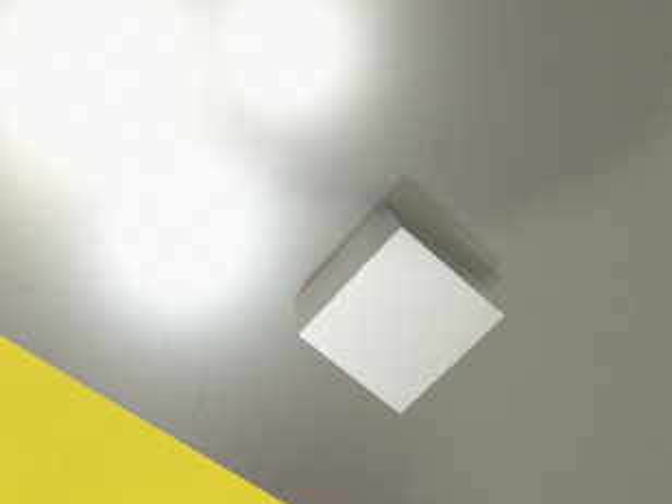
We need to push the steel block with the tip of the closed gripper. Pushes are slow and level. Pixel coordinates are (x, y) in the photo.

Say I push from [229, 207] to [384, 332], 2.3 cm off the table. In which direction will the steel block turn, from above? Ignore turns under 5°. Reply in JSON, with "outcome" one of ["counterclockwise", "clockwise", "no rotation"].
{"outcome": "counterclockwise"}
